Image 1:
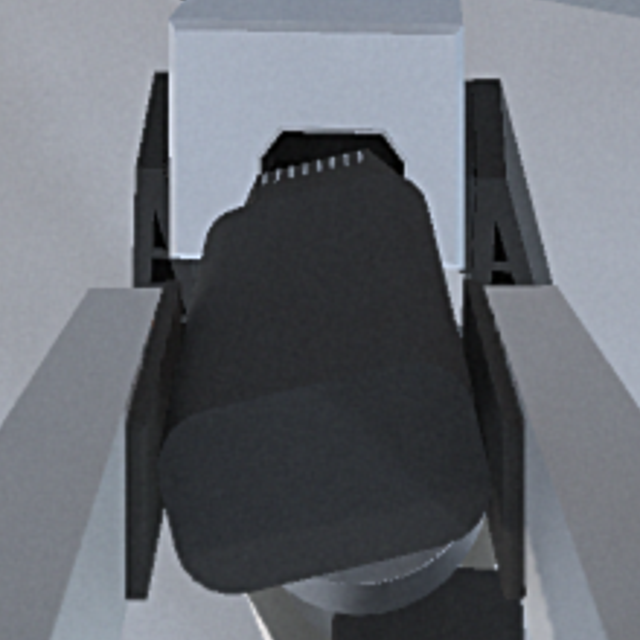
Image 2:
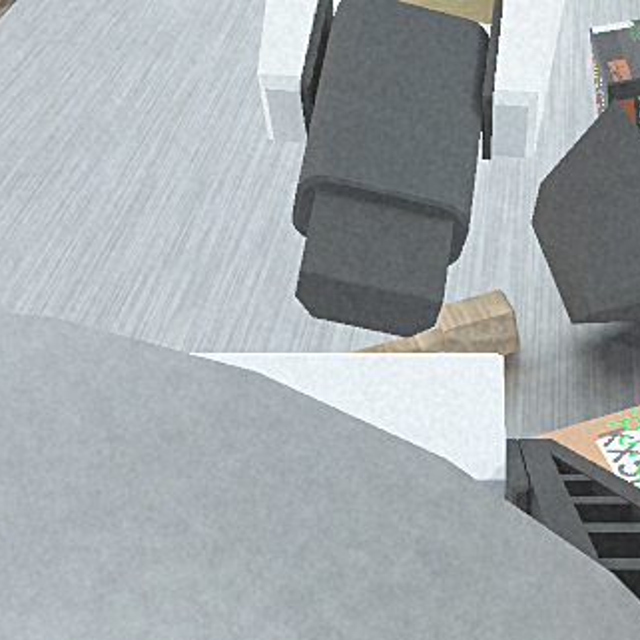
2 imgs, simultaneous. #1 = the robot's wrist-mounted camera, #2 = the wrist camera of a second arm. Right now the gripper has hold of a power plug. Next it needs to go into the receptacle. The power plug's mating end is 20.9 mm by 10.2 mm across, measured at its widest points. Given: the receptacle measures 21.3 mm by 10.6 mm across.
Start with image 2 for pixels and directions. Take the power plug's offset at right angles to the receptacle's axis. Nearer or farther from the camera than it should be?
farther
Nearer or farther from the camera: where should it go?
nearer
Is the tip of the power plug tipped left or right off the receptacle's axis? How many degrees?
left, 5°
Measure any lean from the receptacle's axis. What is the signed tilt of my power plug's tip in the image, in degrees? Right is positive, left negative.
-5°
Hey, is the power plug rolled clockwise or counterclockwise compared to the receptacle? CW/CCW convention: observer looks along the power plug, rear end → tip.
counterclockwise
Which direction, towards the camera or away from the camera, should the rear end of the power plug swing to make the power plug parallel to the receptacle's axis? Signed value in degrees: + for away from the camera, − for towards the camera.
-1
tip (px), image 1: (321, 199)
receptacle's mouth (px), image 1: (332, 168)
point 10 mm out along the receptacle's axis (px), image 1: (326, 196)
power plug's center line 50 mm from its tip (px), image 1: (324, 428)
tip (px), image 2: (366, 308)
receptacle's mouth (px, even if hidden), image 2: (357, 411)
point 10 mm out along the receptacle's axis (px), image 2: (360, 350)
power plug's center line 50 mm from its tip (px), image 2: (405, 69)
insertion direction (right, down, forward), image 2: [0.00, 0.88, -0.47]
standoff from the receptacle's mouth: 20 mm
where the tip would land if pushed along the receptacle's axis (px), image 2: (361, 425)
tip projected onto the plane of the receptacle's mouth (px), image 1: (333, 142)
